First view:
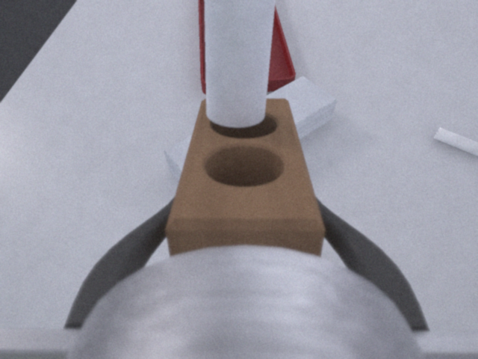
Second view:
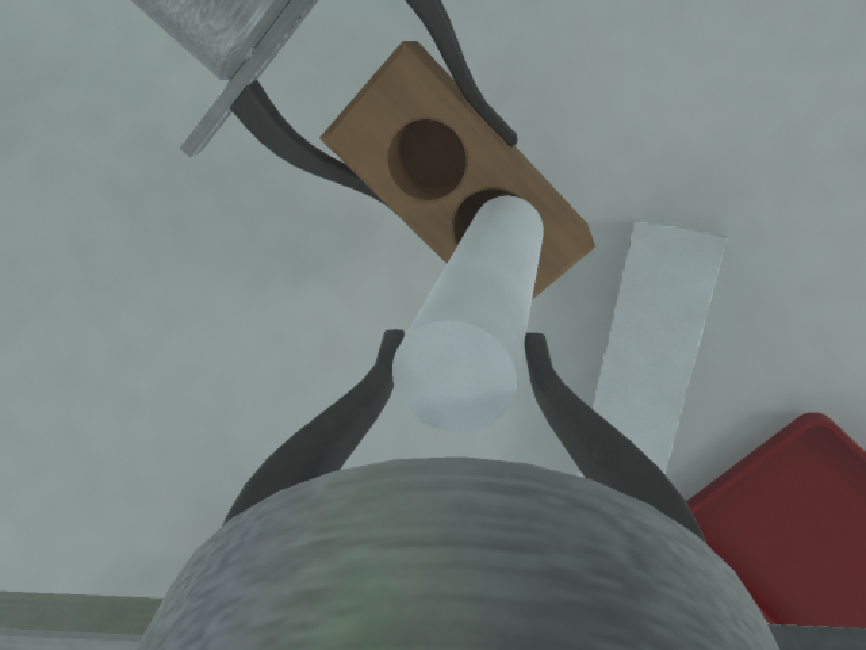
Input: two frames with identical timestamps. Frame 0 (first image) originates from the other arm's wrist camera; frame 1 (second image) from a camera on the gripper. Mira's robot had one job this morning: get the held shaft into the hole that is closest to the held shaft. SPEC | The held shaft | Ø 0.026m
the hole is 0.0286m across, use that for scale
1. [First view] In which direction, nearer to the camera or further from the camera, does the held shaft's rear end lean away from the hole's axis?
nearer

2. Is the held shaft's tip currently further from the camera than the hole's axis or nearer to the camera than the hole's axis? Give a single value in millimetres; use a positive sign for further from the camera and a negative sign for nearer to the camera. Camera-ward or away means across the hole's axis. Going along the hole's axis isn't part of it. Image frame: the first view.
4.4

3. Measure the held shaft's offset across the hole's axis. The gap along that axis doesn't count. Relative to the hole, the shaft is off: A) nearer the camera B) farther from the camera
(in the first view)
B

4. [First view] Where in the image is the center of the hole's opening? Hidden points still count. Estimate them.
[244, 122]

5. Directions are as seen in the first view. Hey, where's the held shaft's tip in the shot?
[235, 113]

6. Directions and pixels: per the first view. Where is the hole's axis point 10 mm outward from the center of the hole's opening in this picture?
[244, 101]

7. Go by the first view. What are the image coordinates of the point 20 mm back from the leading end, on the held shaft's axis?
[237, 68]

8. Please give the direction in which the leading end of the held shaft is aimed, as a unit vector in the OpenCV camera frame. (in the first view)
[-0.04, 0.80, 0.60]

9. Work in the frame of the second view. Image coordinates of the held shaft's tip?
[507, 231]

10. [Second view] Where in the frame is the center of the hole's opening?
[491, 228]

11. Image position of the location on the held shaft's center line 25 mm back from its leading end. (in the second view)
[499, 251]

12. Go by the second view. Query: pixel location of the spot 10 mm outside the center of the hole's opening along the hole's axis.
[490, 235]

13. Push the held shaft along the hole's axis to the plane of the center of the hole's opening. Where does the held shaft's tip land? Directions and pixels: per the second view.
[507, 229]

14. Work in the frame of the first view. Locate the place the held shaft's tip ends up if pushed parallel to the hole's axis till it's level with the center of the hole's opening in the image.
[235, 118]

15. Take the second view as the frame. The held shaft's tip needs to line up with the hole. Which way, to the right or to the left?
left
